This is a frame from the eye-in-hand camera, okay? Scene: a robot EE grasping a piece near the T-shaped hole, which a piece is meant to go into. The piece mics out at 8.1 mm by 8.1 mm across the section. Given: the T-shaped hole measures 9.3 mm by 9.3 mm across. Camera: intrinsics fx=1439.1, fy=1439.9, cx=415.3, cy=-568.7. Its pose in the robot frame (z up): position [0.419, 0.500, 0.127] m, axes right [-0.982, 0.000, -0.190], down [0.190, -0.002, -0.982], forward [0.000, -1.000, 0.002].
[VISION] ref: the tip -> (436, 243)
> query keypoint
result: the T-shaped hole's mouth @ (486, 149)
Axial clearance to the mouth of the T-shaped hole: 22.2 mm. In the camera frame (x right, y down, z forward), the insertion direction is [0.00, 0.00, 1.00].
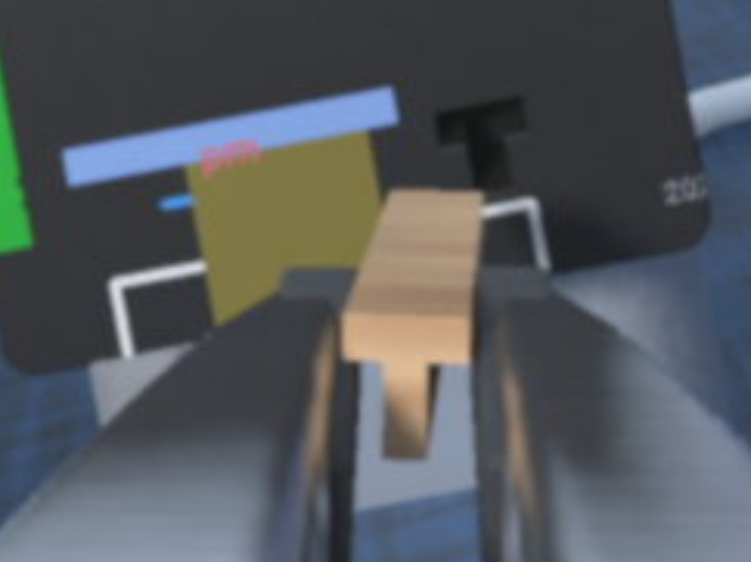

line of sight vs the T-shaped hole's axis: 26°
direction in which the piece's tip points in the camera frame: [0.07, 0.27, 0.96]
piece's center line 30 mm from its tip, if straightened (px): (442, 496)
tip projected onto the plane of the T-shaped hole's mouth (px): (433, 122)
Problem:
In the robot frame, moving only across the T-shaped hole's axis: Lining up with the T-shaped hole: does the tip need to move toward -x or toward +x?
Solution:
-x
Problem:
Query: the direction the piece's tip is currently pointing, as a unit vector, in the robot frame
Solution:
[-0.02, -0.96, -0.28]
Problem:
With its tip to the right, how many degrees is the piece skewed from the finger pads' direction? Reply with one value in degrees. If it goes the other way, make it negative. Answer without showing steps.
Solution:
4
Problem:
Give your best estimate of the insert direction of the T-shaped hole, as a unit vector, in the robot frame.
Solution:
[0.00, -1.00, 0.00]
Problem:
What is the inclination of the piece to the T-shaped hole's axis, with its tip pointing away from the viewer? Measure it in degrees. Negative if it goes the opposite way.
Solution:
16
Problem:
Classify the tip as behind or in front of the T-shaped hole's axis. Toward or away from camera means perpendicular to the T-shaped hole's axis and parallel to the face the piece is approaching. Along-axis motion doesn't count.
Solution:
in front
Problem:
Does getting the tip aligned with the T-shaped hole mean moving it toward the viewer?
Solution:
no
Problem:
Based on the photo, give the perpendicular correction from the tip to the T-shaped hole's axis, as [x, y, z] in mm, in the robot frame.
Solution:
[-4.8, 0.0, -3.8]
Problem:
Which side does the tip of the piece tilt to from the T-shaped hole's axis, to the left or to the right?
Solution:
right
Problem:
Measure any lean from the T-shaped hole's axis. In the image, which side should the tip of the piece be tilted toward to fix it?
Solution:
Left
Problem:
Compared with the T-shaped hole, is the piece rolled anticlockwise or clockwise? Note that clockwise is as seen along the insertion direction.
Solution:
clockwise
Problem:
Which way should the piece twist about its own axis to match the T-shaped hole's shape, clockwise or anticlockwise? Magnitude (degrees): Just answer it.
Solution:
anticlockwise, 11°
